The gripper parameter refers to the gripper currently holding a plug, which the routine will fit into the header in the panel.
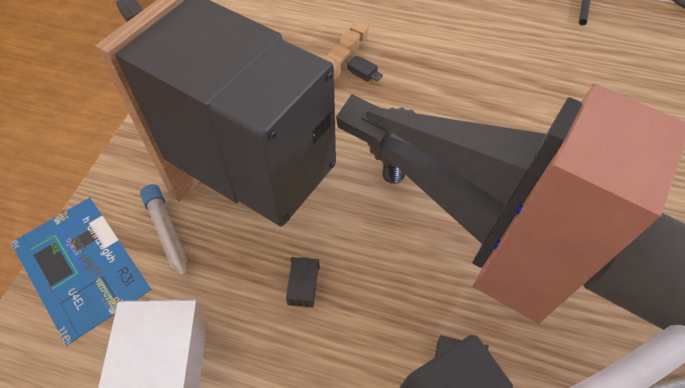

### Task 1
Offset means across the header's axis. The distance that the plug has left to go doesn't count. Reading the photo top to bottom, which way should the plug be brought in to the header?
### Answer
Toward the bottom
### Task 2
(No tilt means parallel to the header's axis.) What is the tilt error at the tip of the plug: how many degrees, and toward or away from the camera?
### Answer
4° toward the camera
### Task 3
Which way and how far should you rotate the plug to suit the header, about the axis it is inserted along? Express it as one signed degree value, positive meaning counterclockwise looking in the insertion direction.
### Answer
-13°
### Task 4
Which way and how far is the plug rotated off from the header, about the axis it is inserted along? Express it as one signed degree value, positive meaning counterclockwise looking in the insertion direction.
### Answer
+13°
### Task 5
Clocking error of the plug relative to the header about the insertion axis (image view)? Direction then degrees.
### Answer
CCW 13 deg
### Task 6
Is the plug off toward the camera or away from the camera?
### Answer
away from the camera
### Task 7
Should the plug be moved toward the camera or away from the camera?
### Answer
toward the camera
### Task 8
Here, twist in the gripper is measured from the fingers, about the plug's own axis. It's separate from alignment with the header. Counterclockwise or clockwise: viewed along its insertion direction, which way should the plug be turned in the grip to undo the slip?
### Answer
It should be turned clockwise in the grip.
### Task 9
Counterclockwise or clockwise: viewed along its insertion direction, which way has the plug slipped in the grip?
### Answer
It has slipped counterclockwise in the grip.
